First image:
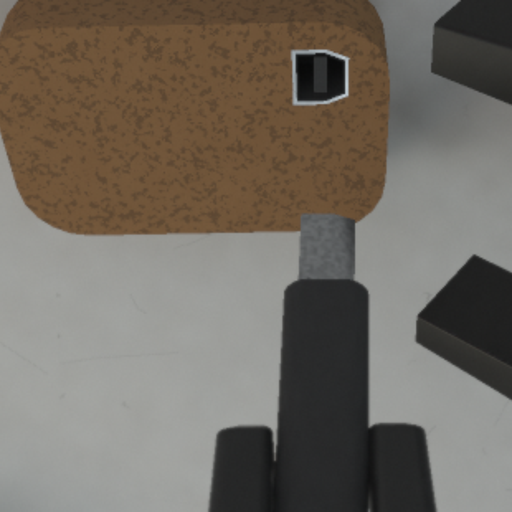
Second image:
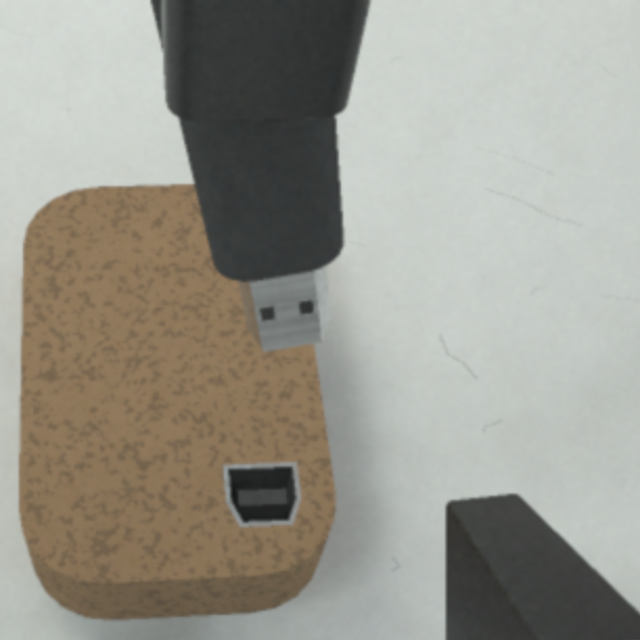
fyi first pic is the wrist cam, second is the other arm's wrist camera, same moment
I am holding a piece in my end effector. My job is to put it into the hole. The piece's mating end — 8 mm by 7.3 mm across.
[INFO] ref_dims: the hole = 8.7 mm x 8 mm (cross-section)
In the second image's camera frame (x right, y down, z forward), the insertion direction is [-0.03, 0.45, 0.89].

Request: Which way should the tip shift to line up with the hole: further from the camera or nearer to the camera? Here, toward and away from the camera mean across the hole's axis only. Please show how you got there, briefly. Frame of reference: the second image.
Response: The second image: tip at (288, 318), hole at (263, 494)
The first image: tip at (328, 231), hole at (320, 77)
Let g be the gap along the axis, d the offset away from the second image's camera, and s the offset to the right in the second image
s ≈ -0.7 mm
In the second image it looks 17.2 mm out along the axis: 0.47 g + 0.88 d + 0.01 s = 17.2
In the first image it looks 20.3 mm out along the axis: 0.51 g - 0.23 d - 0.83 s = 20.3
Solving: g = 38.3 mm, d = -0.9 mm
=> Further

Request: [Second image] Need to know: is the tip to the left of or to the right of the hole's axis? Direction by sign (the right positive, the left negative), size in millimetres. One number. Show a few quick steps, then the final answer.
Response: Tip at (288, 318), hole at (263, 494)
Gap along the axis ≈ 38.2 mm
Pushed straight in, it lands at (256, 498)
Its miss has a component of 5.7 px to the left
Scale that way ≈ 7.63 px/mm
Offset = 5.7 / 7.63 = 0.7 mm
=> -0.7
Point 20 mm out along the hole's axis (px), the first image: (322, 149)
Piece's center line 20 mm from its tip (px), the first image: (325, 353)
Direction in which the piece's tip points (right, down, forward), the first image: [0.03, -0.87, 0.50]
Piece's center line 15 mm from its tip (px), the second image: (271, 205)
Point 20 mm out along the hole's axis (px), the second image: (278, 413)
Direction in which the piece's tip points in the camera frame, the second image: [0.18, 0.47, 0.87]
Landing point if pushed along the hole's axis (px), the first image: (324, 82)
